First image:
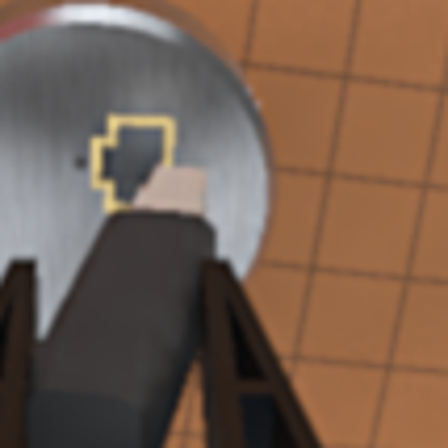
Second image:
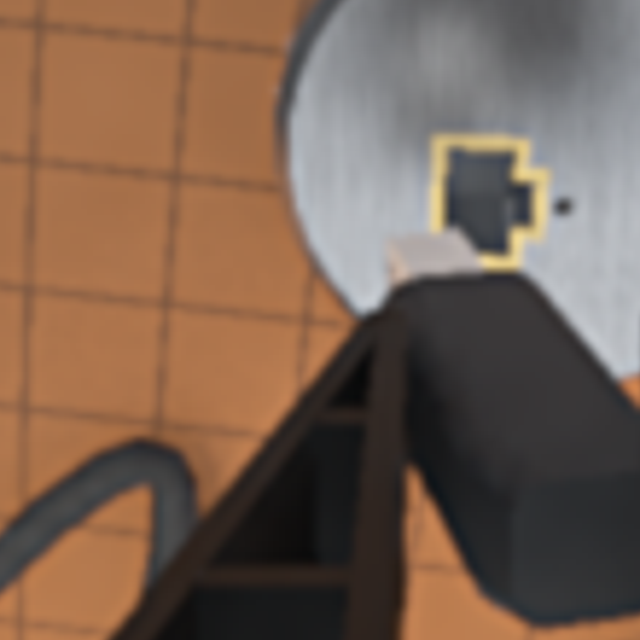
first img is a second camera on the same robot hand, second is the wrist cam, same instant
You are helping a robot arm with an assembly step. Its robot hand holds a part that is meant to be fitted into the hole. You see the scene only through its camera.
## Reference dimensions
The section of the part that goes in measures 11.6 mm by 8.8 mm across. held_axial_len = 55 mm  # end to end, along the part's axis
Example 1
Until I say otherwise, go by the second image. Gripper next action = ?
Tilt the part's rear end 13 deg left and 8 deg to the far side, pivoting on its tip. Twist it 2 deg clockwise, as seen from its rear end. Shift the part 5 mm right. Then guide it straight in.
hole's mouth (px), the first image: [139, 165]
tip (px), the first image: [182, 206]
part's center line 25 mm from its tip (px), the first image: [144, 297]
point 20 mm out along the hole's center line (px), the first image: [142, 207]
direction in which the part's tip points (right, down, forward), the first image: [0.22, -0.31, 0.92]
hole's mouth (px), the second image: [478, 202]
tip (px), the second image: [423, 291]
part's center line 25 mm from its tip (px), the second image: [488, 390]
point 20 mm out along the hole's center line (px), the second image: [480, 294]
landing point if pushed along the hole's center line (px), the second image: [425, 202]
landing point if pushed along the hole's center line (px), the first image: [175, 165]
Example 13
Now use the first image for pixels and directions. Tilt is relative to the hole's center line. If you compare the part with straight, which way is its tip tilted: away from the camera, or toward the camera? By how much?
Toward the camera, 7 degrees
